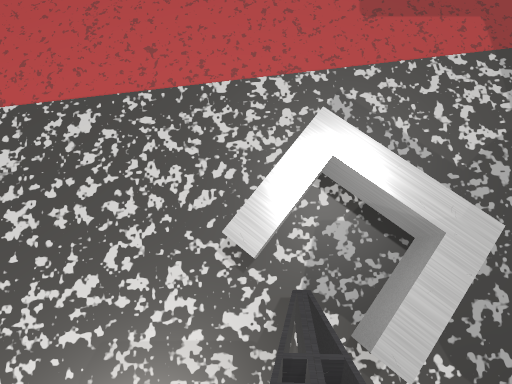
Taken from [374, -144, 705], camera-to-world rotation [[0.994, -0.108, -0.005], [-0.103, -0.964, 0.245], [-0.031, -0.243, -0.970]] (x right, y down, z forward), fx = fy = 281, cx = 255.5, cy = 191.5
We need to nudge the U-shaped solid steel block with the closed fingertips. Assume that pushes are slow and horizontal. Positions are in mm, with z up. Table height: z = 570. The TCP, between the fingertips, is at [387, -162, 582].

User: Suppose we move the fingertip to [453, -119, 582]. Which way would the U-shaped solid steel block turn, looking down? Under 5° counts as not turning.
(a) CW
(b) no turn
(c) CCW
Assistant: c
